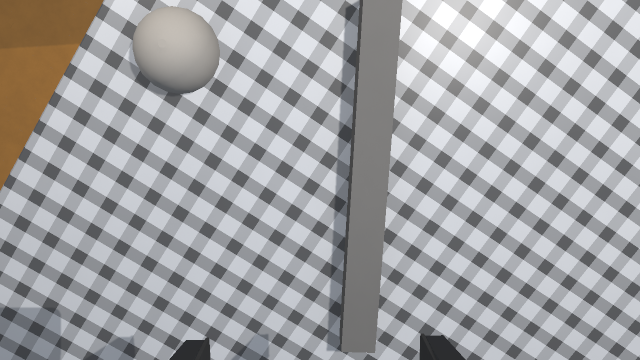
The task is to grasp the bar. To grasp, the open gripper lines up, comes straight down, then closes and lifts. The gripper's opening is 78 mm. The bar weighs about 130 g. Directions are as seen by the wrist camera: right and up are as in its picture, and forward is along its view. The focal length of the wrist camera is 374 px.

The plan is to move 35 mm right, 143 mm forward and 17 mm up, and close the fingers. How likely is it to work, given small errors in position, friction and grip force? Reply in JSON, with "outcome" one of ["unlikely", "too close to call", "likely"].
{"outcome": "likely"}

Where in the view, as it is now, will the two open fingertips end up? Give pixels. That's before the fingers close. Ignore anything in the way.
(312, 244) and (414, 242)
